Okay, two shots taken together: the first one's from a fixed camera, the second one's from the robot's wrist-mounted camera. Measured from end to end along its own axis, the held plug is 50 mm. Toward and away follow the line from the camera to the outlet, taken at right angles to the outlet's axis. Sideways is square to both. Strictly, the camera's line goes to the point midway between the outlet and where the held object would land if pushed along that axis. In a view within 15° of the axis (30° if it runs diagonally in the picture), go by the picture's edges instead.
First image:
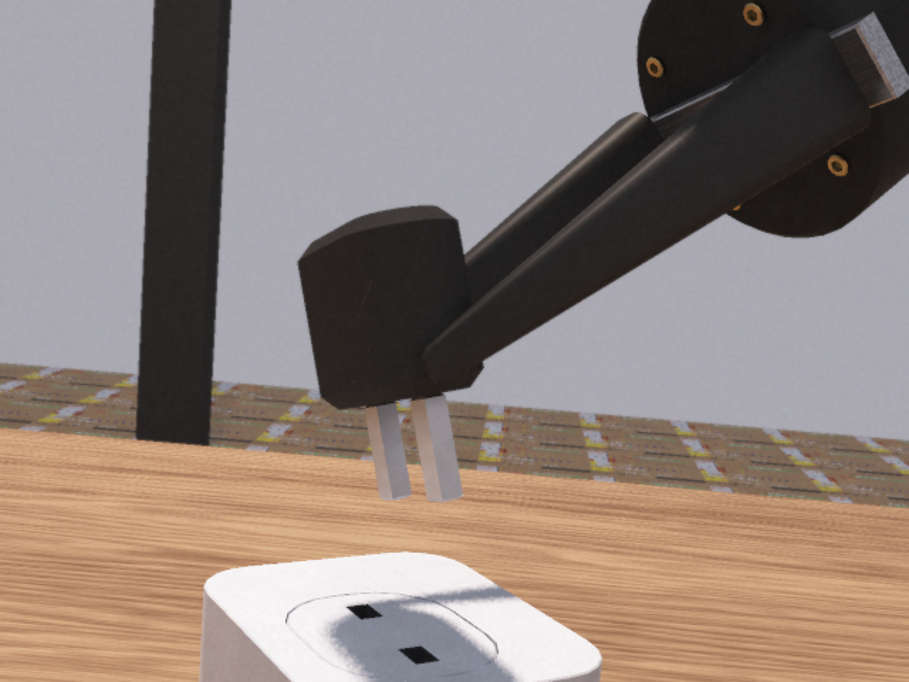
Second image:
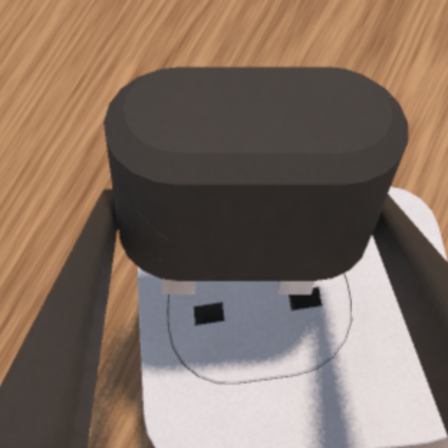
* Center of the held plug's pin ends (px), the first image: (419, 499)
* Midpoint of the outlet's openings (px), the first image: (390, 632)
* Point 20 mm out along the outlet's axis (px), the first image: (397, 525)
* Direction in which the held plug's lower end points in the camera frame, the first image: [0.17, 0.98, -0.03]
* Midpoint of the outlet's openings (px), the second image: (256, 306)
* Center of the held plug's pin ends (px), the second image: (236, 286)
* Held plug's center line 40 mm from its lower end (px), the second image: (251, 154)
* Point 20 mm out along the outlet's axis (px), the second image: (239, 275)
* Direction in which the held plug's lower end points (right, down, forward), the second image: [0.00, 0.57, 0.82]
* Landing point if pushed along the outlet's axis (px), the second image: (257, 323)
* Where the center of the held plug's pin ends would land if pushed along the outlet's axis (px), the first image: (410, 630)
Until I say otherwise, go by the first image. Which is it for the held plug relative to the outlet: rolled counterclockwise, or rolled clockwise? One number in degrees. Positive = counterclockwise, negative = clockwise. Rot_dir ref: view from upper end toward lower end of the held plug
-3
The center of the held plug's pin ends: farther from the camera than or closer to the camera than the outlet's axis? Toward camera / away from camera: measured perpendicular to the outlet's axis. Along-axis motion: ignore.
Farther
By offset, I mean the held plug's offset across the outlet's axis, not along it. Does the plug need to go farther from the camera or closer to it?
Closer to the camera, by 2 mm.
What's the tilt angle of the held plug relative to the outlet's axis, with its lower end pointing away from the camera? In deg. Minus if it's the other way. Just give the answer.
-10
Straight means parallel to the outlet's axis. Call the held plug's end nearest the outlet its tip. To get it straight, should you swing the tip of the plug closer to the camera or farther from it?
farther
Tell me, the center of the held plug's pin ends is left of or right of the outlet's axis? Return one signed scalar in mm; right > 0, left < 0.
4
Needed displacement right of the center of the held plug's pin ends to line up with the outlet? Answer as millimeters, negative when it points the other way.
-4
